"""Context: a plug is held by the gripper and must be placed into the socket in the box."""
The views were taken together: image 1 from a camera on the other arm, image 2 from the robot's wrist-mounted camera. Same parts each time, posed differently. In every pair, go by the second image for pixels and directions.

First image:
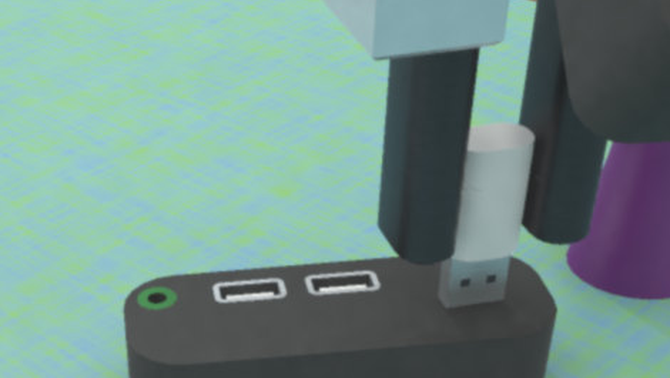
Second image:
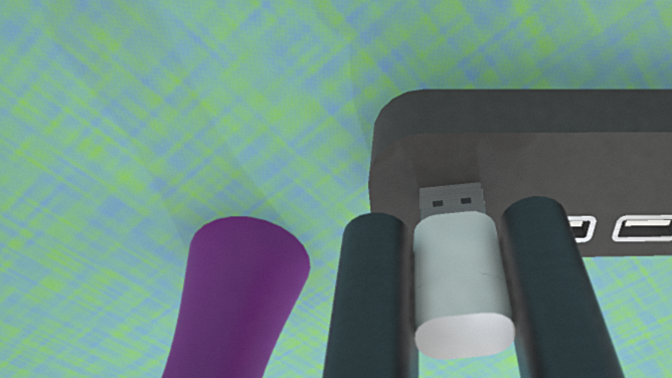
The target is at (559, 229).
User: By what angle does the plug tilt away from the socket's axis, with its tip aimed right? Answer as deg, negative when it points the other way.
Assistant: 0
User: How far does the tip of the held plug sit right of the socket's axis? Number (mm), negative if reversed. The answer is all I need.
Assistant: -20.0
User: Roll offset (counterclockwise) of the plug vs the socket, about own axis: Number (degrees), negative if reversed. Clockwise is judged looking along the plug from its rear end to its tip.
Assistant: +6
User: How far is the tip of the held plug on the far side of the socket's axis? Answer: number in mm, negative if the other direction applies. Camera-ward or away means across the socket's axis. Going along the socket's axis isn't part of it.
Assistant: -16.2
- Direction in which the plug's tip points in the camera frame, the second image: [-0.05, -0.67, 0.74]

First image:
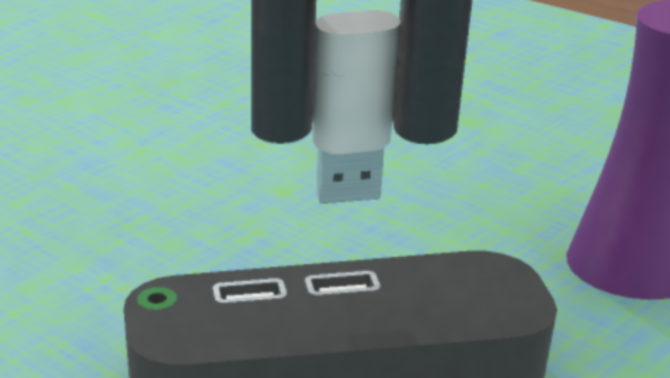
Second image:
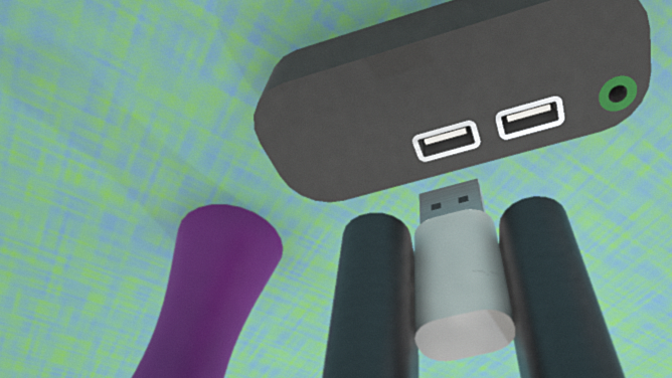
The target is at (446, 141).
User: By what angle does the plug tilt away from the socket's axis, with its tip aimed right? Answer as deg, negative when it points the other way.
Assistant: 0
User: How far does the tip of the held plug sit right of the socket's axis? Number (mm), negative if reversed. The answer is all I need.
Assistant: -0.2
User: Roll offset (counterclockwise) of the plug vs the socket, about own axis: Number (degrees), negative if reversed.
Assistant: 0
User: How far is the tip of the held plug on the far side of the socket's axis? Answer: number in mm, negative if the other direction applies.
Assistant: -0.2
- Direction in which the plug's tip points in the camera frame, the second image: [-0.05, -0.66, 0.75]
